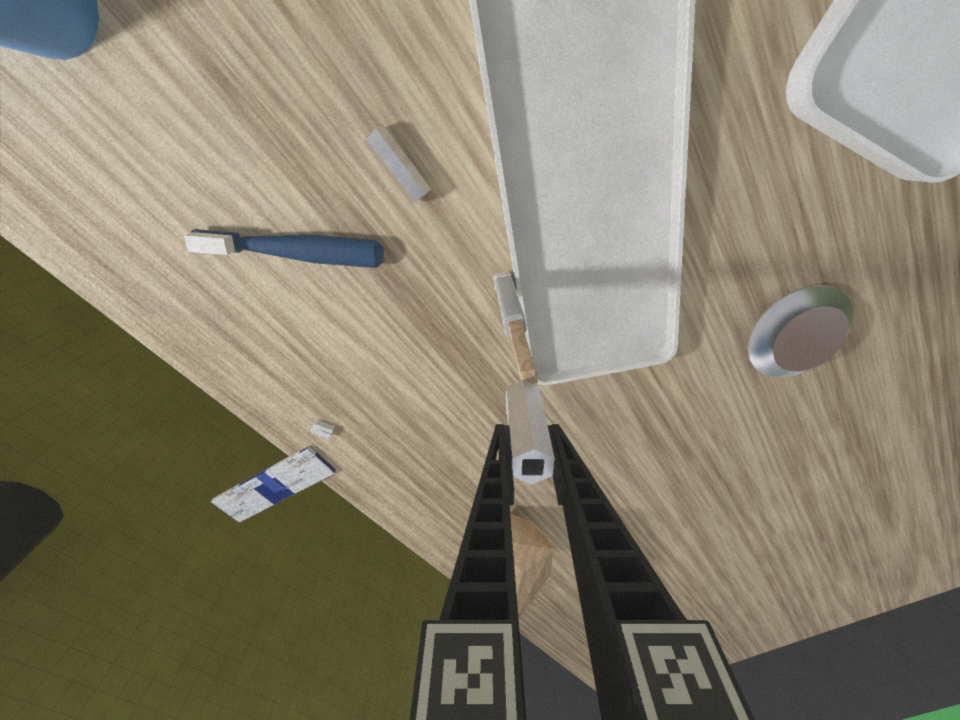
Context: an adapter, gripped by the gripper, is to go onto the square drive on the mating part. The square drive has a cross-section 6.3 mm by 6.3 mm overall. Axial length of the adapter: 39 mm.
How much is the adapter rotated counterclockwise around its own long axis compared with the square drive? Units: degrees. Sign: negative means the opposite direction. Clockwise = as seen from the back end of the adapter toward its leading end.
-12
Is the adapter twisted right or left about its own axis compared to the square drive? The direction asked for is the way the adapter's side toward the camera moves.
Right
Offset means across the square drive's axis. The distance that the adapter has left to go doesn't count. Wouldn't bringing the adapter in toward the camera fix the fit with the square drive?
Yes
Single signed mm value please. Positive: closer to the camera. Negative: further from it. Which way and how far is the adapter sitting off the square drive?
-5.3
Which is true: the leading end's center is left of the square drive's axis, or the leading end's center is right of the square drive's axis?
Left
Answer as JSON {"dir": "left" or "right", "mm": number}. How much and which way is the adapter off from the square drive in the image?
{"dir": "left", "mm": 4.1}
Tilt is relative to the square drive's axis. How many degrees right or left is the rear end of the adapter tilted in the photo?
2° left.
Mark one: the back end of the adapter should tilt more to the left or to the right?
right
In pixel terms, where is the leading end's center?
x=522, y=394
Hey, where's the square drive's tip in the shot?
x=529, y=378
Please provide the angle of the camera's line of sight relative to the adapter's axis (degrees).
35°
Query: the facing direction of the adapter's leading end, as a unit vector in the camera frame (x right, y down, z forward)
[0.00, -0.49, 0.87]
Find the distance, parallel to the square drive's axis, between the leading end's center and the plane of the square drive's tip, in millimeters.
1.6 mm
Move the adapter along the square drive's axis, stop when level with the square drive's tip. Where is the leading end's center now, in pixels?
x=521, y=392
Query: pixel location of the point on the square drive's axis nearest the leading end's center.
x=529, y=380
